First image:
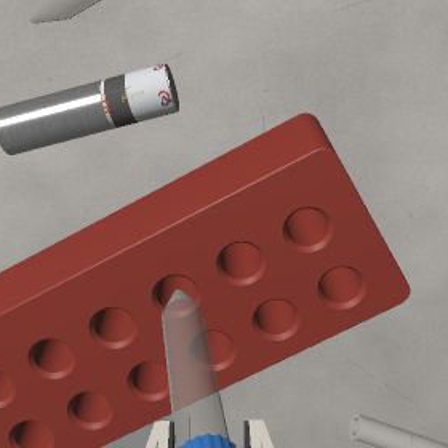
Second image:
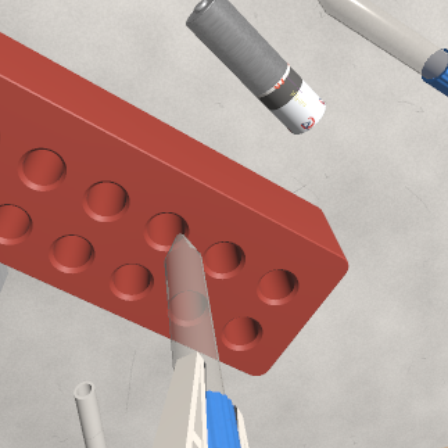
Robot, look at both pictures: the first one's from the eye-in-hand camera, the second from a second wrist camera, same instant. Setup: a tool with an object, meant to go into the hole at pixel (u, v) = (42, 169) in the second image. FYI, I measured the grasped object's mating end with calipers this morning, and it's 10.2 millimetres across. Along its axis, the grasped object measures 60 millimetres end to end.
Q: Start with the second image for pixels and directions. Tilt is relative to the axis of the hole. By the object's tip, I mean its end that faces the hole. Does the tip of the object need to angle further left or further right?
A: Further right

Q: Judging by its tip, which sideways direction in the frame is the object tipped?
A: Left

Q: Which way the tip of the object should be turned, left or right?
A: It should be turned to the right.

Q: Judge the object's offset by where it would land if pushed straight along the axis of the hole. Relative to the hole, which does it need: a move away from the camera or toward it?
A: toward

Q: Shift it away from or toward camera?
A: Toward

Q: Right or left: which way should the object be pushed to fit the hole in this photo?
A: It should be pushed to the left.

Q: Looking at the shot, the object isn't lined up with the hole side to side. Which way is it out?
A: Right

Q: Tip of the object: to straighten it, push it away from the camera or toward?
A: Away

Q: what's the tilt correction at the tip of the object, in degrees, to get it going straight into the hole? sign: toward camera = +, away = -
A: -6°
